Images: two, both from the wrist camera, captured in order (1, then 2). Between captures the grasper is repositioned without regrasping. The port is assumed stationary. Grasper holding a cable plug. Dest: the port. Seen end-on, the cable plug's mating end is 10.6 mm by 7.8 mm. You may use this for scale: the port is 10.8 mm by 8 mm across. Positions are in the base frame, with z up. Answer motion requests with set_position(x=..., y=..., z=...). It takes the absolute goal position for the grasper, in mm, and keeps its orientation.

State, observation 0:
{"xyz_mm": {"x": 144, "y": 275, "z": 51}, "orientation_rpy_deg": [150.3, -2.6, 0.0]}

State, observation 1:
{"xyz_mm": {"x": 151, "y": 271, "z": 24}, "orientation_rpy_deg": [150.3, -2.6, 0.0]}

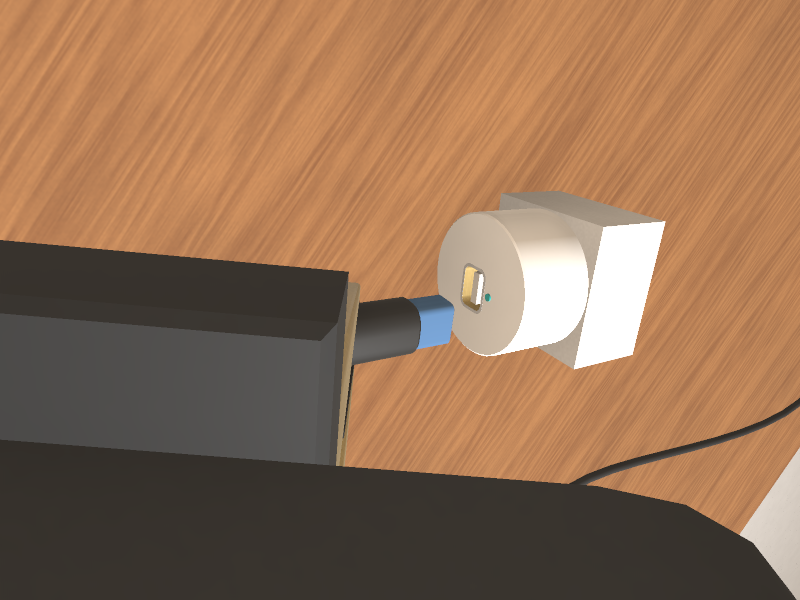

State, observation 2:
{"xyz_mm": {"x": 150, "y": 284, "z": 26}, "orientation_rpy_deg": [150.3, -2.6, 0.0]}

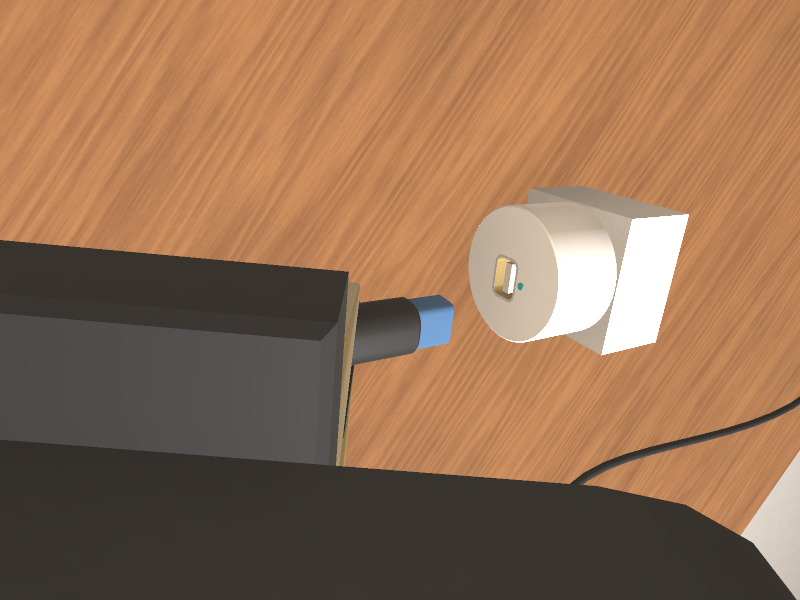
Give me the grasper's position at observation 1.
{"x": 151, "y": 271, "z": 24}
